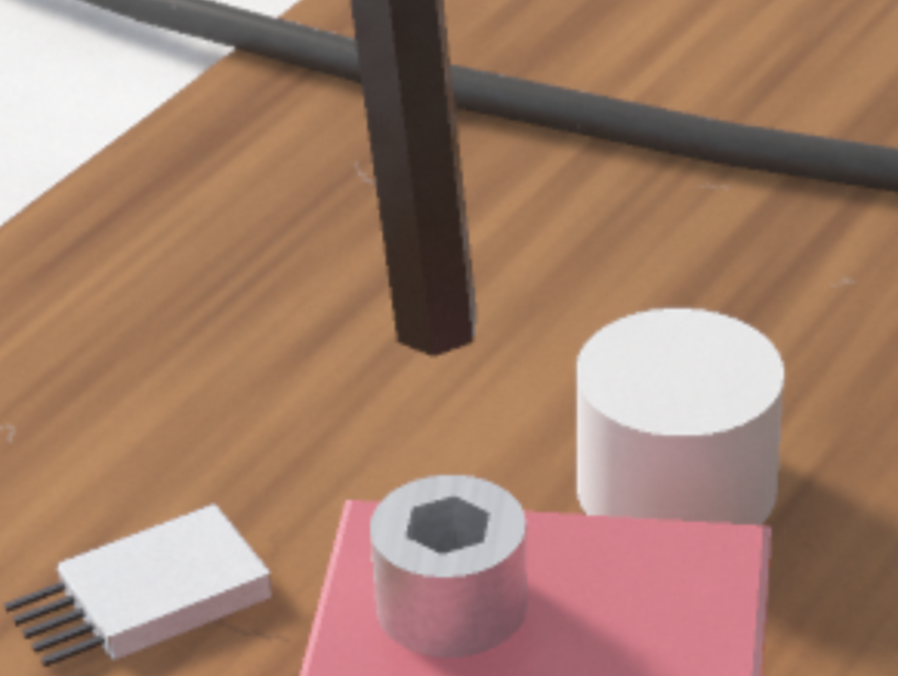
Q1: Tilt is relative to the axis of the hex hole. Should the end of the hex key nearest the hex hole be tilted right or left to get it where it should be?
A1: left
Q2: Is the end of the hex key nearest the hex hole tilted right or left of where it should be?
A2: right
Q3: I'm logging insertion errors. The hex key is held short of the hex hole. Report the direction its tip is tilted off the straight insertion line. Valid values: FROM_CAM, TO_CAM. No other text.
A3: FROM_CAM
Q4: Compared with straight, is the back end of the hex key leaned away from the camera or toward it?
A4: Toward the camera
